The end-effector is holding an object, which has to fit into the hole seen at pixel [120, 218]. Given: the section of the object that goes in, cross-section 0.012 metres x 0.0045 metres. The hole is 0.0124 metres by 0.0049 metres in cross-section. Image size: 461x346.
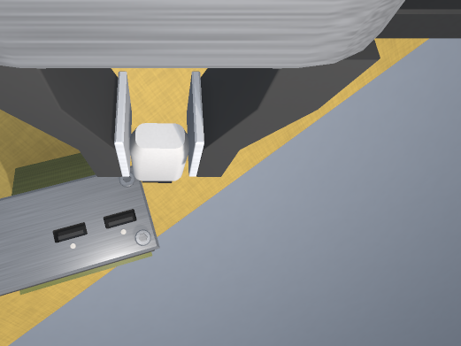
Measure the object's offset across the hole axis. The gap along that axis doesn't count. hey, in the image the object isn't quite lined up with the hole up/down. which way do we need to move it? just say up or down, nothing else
down
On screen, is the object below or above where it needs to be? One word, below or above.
above
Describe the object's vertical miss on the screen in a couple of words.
Too far up
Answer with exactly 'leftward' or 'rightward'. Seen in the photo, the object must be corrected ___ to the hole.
leftward
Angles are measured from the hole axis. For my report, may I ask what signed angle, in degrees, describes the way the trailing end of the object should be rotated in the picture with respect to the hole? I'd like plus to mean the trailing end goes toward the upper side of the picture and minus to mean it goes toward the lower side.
-4.0°
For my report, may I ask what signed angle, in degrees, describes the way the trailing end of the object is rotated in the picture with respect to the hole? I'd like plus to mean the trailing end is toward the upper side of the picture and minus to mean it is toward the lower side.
+4.0°
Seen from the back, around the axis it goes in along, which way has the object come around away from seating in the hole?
Clockwise
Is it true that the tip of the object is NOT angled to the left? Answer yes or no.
yes
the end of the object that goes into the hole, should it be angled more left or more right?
left
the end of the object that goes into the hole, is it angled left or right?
right
